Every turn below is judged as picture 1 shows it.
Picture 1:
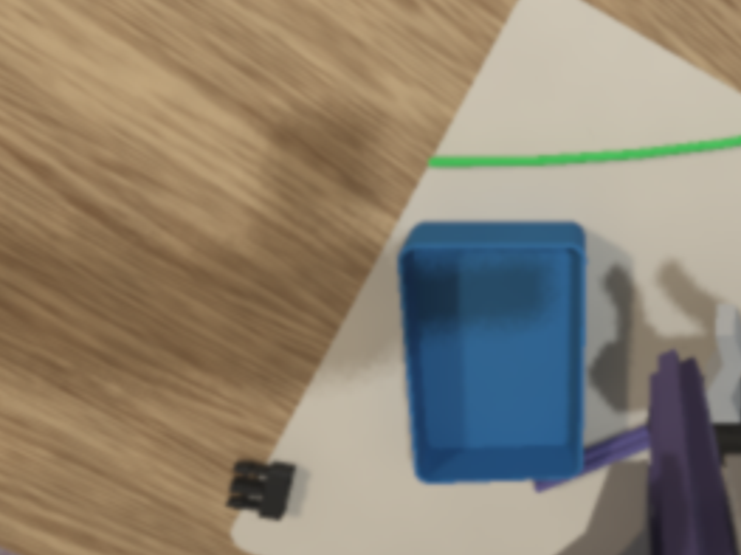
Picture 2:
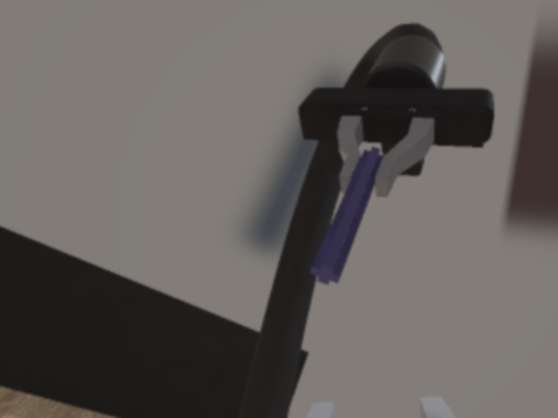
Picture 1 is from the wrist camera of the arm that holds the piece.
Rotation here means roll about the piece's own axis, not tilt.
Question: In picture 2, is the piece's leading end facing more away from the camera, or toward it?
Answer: Toward
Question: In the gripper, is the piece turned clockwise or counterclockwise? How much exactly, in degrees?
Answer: 19° counterclockwise
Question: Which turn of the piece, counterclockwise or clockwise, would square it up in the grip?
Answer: Clockwise
